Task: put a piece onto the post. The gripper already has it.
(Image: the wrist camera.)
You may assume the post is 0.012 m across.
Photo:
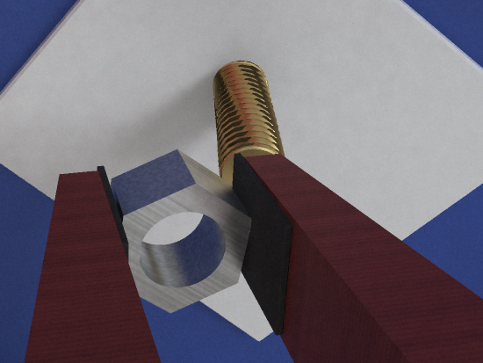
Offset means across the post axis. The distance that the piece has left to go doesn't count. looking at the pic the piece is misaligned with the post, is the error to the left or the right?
to the left
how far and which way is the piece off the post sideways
14.8 mm left
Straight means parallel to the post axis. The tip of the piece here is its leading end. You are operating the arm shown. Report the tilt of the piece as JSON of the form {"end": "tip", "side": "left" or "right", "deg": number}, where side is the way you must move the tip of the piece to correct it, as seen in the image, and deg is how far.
{"end": "tip", "side": "right", "deg": 16}
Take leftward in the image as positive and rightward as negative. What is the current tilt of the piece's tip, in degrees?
16°
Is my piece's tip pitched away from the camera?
Yes.
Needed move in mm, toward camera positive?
-3.1 mm
